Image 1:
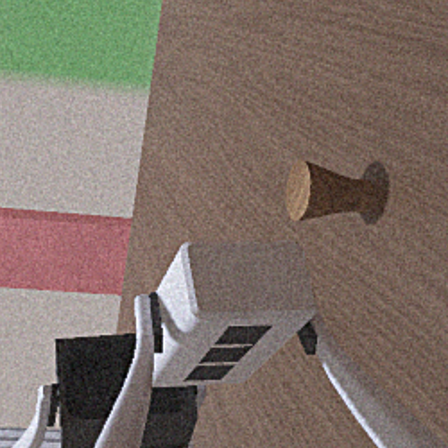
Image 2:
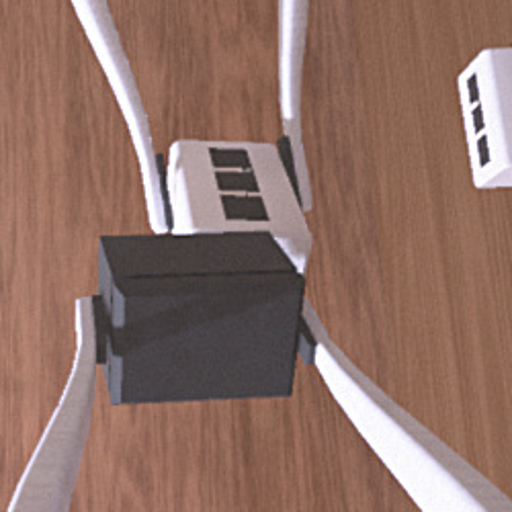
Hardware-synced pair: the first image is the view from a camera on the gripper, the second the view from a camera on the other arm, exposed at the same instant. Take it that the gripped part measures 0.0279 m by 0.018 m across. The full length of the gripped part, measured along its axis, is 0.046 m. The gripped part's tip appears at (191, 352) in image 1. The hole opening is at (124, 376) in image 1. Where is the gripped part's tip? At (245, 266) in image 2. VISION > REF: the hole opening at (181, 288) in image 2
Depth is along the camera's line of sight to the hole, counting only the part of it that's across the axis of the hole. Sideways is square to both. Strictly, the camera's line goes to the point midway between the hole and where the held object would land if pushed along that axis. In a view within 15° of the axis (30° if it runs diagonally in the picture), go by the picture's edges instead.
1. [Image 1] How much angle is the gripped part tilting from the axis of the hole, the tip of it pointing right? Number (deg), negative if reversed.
-9

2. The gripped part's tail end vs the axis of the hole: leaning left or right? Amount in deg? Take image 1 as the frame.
9° right

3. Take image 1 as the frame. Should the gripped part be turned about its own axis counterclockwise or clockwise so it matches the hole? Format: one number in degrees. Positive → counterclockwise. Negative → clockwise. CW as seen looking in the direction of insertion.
-1

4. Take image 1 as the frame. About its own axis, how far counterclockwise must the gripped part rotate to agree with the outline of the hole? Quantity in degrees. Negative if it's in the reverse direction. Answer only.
-1

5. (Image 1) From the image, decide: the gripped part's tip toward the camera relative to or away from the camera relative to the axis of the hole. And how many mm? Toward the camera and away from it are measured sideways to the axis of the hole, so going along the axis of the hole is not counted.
6 mm away

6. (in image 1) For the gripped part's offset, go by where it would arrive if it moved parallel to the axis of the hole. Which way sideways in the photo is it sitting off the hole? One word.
right

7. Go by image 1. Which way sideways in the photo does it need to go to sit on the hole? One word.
left

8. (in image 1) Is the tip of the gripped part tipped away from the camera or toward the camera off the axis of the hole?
away

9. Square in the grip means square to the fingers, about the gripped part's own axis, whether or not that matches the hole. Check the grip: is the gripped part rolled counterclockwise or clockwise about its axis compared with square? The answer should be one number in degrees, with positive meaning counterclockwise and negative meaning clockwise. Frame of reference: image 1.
6

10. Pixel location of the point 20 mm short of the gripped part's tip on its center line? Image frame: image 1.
(214, 323)

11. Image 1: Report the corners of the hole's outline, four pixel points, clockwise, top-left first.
(60, 343), (177, 334), (191, 411), (66, 421)

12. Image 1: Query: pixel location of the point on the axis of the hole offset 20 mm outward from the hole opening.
(129, 339)

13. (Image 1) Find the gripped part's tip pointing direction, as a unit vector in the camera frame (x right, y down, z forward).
[-0.17, 0.50, 0.85]

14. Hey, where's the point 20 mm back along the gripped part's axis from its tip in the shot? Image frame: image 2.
(233, 219)

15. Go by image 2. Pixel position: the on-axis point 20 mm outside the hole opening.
(162, 248)

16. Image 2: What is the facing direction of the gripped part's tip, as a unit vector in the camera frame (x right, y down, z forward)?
[-0.04, 0.51, -0.86]

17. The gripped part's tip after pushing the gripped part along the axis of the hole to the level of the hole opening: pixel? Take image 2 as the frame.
(258, 286)

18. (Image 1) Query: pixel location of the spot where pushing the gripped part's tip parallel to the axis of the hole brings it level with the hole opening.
(186, 370)
